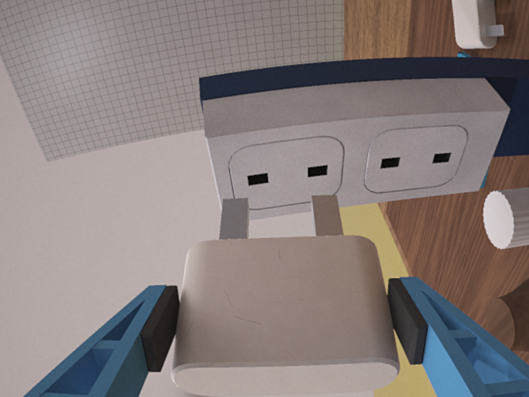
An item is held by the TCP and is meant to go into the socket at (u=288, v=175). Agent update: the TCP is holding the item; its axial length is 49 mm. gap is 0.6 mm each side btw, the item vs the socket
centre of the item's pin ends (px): (279, 201)
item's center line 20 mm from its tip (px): (282, 261)
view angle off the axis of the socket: 44.9°
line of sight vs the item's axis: 41.6°
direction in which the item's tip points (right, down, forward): [0.01, -0.78, 0.63]
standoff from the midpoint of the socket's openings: 40 mm
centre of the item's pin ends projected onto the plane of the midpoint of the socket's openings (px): (259, 110)
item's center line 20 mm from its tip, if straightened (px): (294, 266)
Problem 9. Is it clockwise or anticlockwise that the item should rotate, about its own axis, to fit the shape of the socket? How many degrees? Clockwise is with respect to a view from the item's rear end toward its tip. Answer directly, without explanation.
1.1° anticlockwise
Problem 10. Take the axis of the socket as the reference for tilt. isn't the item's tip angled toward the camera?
no
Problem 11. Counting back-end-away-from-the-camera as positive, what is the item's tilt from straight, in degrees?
-7.1 degrees
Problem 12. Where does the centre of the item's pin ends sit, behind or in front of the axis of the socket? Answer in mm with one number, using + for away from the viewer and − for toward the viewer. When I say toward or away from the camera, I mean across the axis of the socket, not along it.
-31
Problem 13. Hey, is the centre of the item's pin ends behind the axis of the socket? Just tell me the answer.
no
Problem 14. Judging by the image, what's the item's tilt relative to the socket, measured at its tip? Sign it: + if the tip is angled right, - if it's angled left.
6.5°
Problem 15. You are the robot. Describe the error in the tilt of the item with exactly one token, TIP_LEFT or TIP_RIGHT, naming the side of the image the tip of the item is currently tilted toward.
TIP_RIGHT
